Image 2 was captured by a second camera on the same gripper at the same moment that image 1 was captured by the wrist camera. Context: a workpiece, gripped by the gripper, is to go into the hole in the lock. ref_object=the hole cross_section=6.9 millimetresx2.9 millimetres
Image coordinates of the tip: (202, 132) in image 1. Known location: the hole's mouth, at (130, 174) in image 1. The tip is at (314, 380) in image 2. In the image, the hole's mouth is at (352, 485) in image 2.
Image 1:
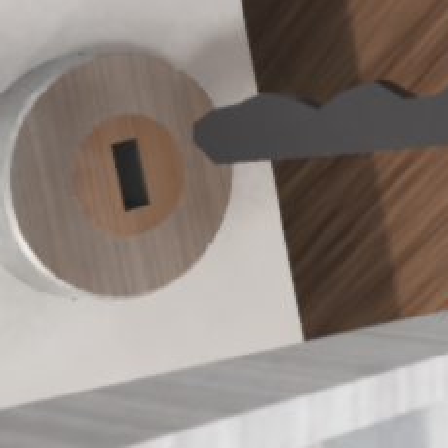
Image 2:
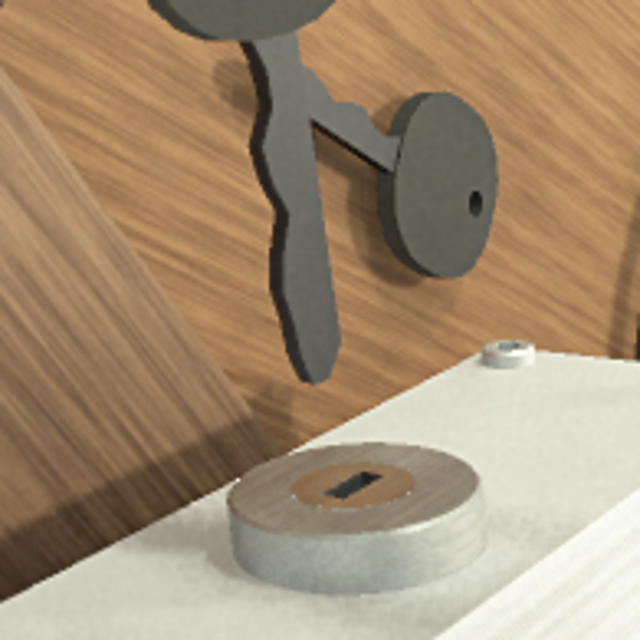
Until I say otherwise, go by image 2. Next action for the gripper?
Tilt the workpiece's rear end 2° away from the camera, pivoting on its tip. Twist it 11° counterclockwise, as seen from its rear end. Shift the workpiece 2 mm right and 3 mm away from the camera. Then push it straight in.
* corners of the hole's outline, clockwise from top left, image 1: (110, 144), (136, 138), (149, 204), (124, 212)
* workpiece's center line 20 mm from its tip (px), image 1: (354, 117)
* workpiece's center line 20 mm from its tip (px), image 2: (284, 176)
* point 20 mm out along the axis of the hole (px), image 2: (329, 286)
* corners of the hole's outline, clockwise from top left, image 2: (319, 494), (361, 471), (385, 475), (343, 499)
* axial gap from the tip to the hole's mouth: 12 mm
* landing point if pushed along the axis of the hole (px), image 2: (328, 499)
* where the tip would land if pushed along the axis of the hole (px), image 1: (122, 135)
